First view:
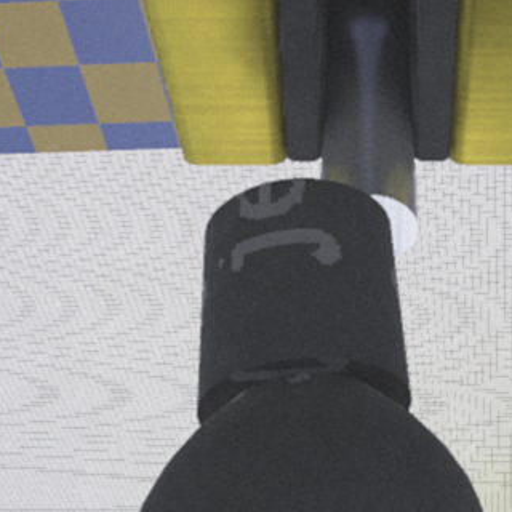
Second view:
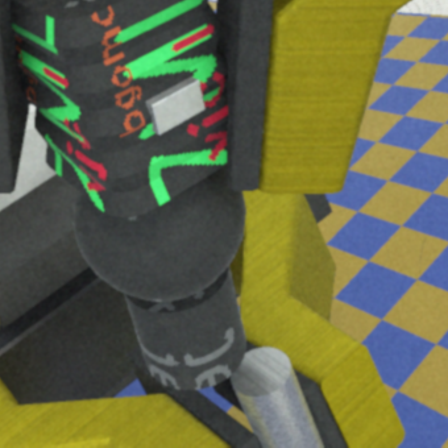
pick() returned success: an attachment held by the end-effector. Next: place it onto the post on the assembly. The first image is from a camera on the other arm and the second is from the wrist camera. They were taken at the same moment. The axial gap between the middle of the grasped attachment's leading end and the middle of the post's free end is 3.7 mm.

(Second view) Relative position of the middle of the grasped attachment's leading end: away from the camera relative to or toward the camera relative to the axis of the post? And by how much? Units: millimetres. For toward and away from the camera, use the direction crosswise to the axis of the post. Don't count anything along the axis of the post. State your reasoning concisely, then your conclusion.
The second view: leading end at (195, 349), post at (260, 371)
The first view: leading end at (298, 231), post at (367, 230)
Let g be the gap along the axis, d the offset away from the second view's camera, and s the offset to the right in the second view
s ≈ -5.2 mm
In the second view it looks 4.2 mm out along the axis: 0.72 g + 0.69 d + 0.03 s = 4.2
In the first view it looks 0.1 mm out along the axis: 0.75 g - 0.62 d + 0.24 s = 0.1
Solving: g = 3.8 mm, d = 2.4 mm
Answer: Away, 2.4 mm
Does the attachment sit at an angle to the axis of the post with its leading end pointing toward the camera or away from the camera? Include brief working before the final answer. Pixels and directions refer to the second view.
If it were straight, the attachment would be seen about 49° from end-on
It's seen about 44° from end-on
Its rear end leans 49 - 44 = 5° toward the camera, so its leading end points away from the camera
Answer: Away
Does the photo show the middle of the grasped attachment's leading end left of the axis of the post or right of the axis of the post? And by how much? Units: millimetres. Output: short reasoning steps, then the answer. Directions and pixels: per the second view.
Leading end at (195, 349), post at (260, 371)
Gap along the axis ≈ 3.7 mm
Pushed straight on, it lands at (207, 375)
Its miss has a component of 50.3 px left
Scale that way ≈ 9.71 px/mm
Offset = 50.3 / 9.71 = 5.2 mm
Answer: Left, 5.2 mm
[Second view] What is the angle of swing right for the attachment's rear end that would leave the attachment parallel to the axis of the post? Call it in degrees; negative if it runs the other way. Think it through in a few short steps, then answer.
Leading end at (195, 349)
30 mm back along its center line: (128, 101)
If it were straight, that would be at (84, 104)
The difference has a component of 41.8 px right
At about 11.31 px/mm, that's 41.8 / 11.31 = 3.7 mm
Its rear end leans asin(3.7 / 30) = 7° that way, so its leading end points left
Answer: -7
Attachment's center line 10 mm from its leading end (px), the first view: (305, 400)
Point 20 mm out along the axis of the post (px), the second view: (194, 215)
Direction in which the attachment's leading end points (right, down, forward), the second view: [0.24, 0.87, 0.42]
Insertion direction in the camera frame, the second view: [0.37, 0.86, 0.35]
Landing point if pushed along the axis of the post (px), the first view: (302, 184)
